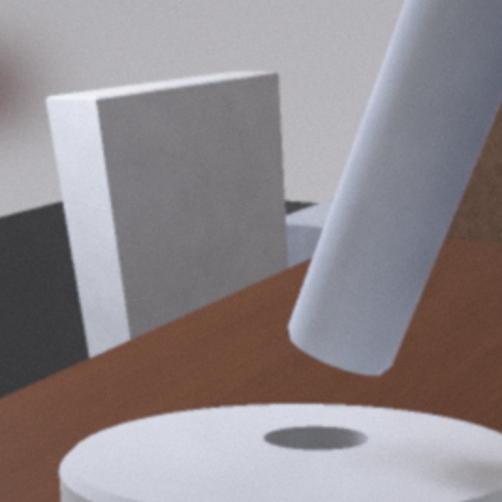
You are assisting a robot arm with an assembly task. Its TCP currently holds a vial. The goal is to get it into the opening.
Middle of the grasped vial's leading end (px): (337, 353)
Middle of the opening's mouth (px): (316, 437)
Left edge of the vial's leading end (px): (290, 336)
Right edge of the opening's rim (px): (369, 438)
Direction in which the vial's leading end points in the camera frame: [-0.34, 0.86, 0.38]
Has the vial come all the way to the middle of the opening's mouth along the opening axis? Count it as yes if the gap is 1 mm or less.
No
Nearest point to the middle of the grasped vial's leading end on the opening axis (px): (316, 347)
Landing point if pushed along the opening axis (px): (335, 448)
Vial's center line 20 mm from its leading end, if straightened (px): (339, 155)
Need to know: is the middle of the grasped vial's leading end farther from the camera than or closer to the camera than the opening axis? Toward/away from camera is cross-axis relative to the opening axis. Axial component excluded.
Closer
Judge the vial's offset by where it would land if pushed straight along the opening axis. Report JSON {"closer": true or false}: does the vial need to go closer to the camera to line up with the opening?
{"closer": false}
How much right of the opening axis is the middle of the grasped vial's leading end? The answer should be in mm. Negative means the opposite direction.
2.2
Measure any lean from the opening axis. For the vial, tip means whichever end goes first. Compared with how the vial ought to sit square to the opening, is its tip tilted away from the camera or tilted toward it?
Away from the camera
